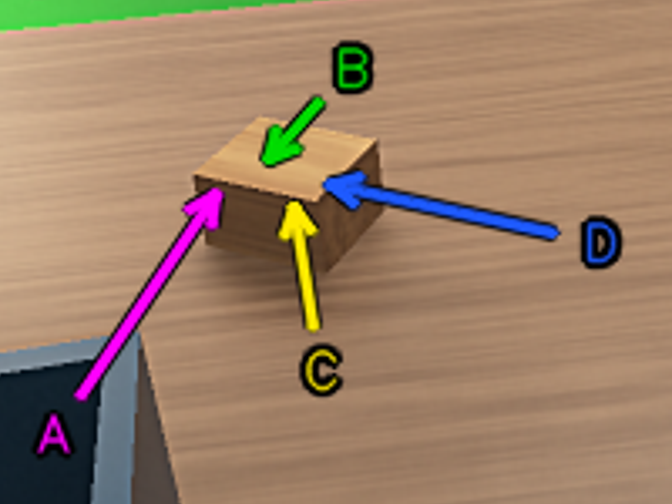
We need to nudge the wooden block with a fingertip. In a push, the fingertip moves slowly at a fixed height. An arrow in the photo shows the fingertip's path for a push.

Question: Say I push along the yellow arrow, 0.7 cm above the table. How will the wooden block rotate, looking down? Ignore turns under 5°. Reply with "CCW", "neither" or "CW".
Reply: CCW
